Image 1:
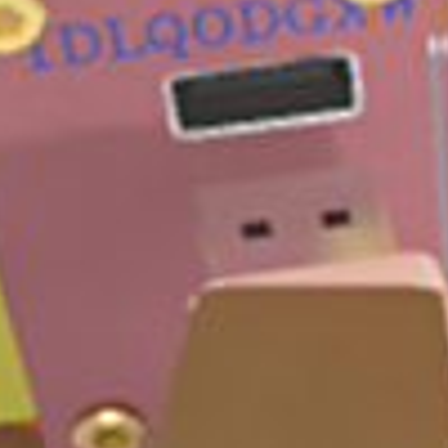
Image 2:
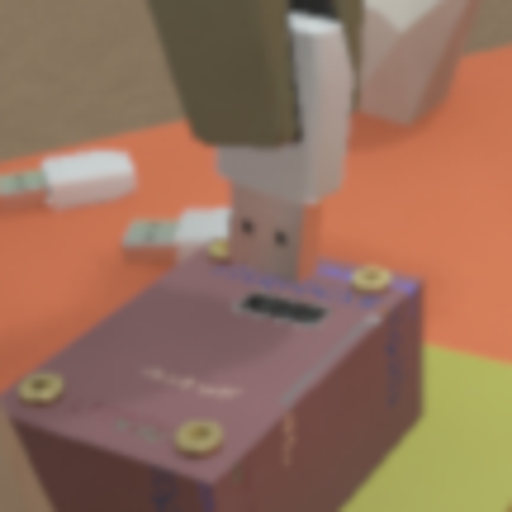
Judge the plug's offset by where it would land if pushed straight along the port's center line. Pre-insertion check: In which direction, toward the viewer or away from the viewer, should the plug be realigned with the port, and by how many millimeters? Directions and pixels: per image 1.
Toward the viewer, 2.8 mm

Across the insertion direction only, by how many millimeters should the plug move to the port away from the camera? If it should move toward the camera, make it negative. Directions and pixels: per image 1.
-2.8 mm

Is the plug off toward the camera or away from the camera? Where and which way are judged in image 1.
away from the camera

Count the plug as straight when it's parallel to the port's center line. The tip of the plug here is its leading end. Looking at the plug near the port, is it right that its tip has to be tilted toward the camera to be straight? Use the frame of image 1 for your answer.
Yes

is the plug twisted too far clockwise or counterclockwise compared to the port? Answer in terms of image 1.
clockwise

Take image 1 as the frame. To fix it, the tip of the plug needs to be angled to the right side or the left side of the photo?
It needs to be angled to the right side.

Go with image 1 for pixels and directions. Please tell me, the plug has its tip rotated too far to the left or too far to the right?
Too far to the left.

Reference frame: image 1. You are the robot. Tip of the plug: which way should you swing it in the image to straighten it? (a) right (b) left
a
